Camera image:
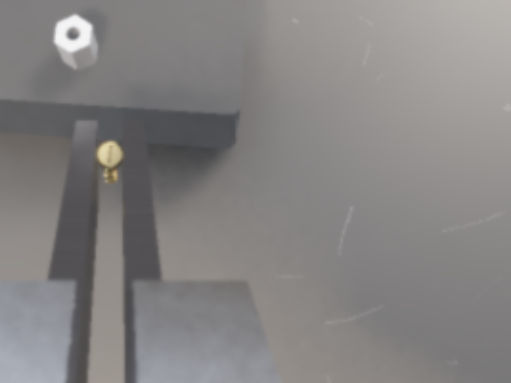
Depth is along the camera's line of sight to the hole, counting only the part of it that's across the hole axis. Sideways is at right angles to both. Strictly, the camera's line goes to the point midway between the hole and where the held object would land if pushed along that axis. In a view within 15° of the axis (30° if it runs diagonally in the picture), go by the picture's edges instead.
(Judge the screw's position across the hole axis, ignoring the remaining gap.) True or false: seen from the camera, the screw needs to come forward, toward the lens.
False
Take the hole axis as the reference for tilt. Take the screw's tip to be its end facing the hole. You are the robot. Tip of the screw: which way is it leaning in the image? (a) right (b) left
b
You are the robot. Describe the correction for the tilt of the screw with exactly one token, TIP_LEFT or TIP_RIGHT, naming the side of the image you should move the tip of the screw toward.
TIP_RIGHT
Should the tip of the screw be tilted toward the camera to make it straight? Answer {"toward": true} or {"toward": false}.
{"toward": true}
